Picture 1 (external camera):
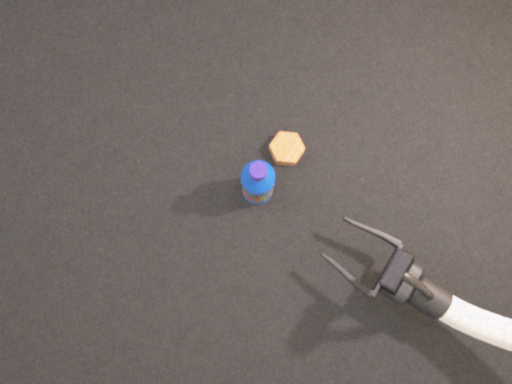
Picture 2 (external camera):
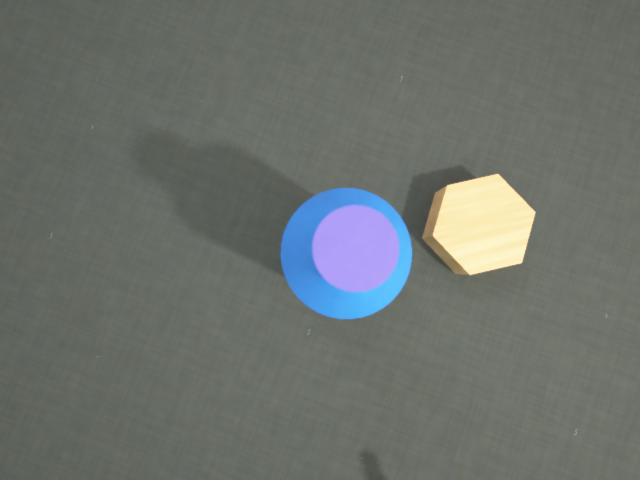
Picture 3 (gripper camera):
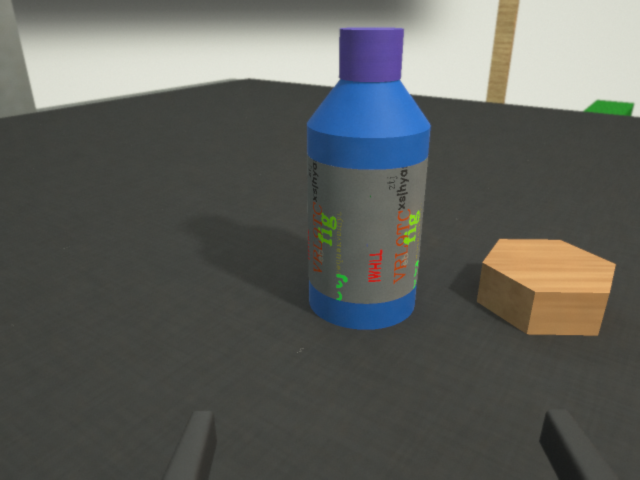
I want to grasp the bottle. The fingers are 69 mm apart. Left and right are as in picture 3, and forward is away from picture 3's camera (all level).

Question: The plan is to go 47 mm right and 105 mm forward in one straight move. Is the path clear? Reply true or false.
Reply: true
